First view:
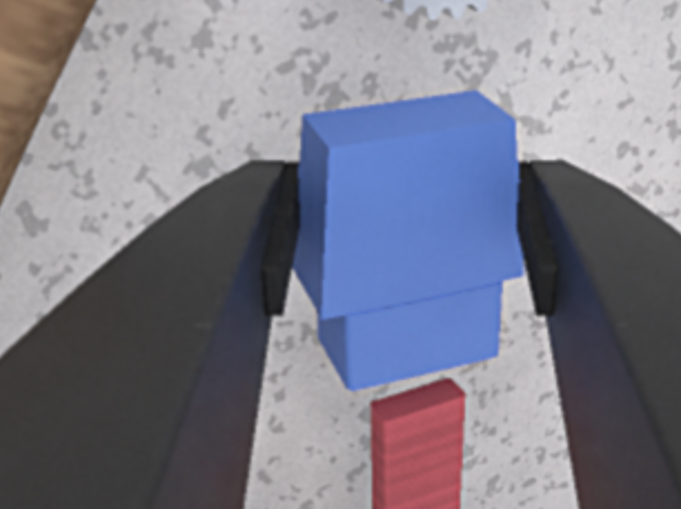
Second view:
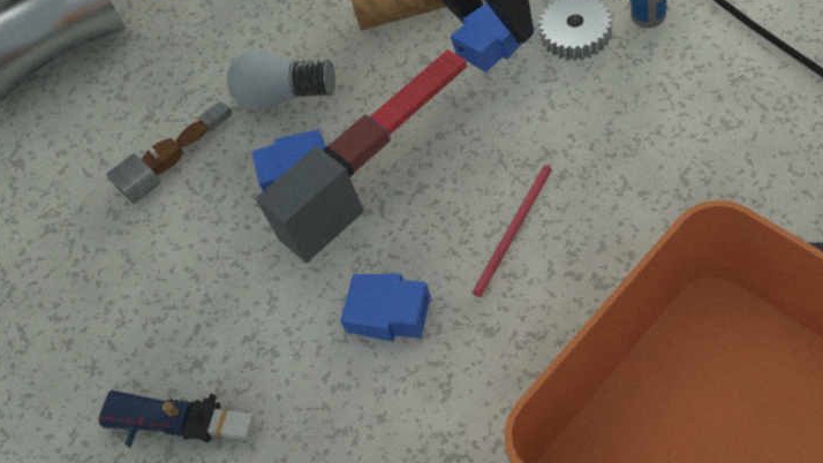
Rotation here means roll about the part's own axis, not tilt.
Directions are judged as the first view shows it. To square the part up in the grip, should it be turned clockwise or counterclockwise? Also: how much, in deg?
Clockwise, 21°
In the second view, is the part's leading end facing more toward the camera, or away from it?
Toward
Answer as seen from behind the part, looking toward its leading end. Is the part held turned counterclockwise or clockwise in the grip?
Counterclockwise
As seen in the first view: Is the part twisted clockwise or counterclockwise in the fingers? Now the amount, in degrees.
Counterclockwise, 21°
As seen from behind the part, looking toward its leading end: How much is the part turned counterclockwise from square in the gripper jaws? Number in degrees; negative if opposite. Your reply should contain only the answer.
21
